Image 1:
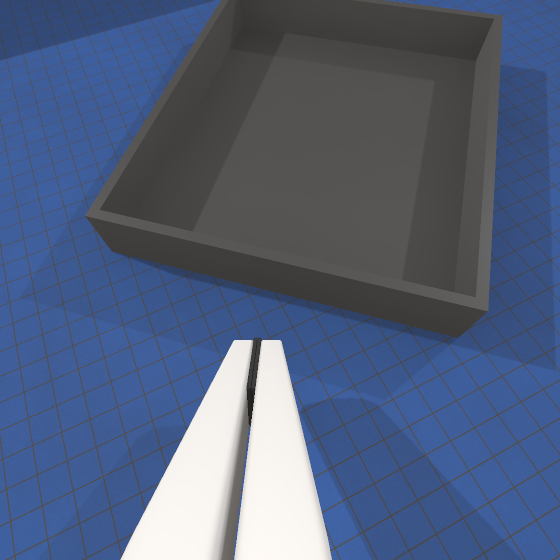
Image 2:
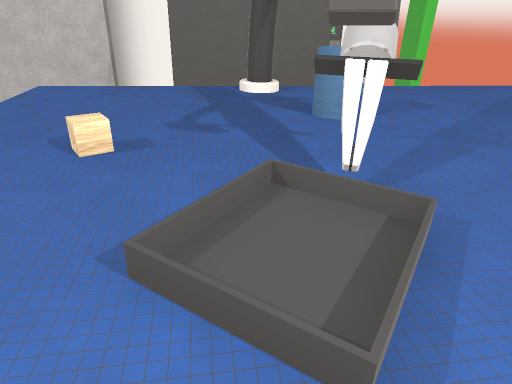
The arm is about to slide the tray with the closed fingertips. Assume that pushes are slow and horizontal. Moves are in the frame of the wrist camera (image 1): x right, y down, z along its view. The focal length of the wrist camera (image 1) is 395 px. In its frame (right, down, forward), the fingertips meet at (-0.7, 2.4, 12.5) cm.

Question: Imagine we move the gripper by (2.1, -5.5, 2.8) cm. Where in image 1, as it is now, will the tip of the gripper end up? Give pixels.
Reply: (316, 198)

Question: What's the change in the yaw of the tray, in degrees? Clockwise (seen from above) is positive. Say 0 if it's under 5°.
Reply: 0
